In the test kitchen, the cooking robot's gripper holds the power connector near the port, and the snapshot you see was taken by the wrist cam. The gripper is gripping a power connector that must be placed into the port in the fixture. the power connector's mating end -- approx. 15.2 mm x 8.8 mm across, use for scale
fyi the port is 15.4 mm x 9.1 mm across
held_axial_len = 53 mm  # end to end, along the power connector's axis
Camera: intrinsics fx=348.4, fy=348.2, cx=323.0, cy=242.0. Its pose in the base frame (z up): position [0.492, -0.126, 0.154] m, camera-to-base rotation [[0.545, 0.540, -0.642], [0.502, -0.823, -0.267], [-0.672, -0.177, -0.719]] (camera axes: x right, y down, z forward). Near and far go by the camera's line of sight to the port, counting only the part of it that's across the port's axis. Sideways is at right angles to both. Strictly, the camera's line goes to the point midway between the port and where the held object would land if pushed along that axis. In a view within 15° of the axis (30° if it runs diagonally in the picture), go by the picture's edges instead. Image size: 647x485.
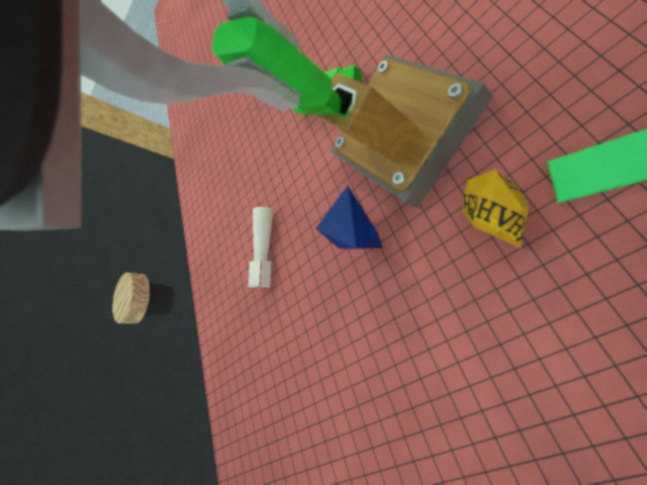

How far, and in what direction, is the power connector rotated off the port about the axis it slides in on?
24 degrees counterclockwise
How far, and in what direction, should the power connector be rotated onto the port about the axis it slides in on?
24 degrees clockwise
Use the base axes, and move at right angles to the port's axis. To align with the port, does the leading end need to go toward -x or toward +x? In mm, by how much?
4.4 mm +x
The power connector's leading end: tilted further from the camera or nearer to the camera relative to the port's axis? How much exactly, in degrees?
14 degrees further
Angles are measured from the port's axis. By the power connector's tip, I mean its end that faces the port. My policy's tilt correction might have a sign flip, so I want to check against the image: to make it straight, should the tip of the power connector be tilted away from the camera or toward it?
The tip should be tilted toward the camera.
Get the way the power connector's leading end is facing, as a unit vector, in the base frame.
[-0.24, 0.00, -0.97]
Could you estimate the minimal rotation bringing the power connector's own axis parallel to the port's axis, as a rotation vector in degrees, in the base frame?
[0, -14, 0]
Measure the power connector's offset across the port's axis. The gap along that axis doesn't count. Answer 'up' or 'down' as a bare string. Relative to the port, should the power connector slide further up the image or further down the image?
up
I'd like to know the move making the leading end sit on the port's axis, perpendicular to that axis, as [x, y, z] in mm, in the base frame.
[4.4, 4.4, 0.0]
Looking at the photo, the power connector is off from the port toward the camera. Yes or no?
No
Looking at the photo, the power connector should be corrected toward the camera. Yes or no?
Yes
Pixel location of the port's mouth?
(340, 100)
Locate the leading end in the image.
(325, 104)
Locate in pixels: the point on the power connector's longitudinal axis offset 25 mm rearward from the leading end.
(290, 78)
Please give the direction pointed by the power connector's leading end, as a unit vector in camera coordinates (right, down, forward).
[0.52, 0.04, 0.85]
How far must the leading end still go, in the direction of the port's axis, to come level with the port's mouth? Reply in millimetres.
2.1 mm
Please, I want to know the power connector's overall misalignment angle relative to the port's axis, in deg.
14
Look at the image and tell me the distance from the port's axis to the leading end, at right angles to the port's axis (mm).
6.2
